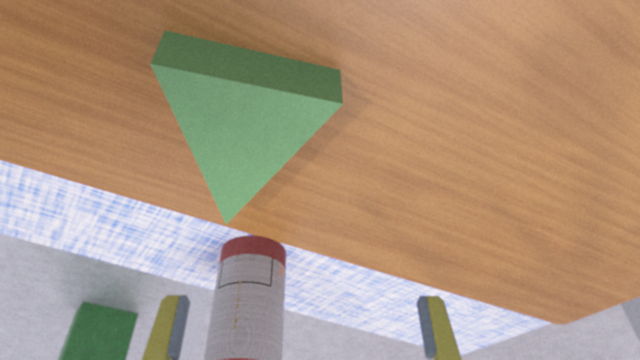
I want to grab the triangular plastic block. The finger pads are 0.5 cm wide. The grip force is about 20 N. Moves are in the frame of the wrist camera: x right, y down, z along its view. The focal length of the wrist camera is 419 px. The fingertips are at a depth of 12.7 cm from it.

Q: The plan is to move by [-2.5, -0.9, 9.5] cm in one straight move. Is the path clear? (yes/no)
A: yes

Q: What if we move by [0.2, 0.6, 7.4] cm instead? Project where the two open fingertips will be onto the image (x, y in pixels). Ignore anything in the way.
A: [242, 267] and [386, 267]

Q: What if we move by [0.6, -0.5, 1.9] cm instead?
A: [223, 268] and [421, 269]

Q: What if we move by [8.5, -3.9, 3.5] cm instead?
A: [438, 171] and [613, 173]

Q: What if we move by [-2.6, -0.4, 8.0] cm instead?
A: [186, 244] and [327, 244]

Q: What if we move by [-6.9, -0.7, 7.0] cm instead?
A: [89, 239] and [237, 240]

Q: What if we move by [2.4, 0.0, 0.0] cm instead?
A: [270, 298] and [496, 298]
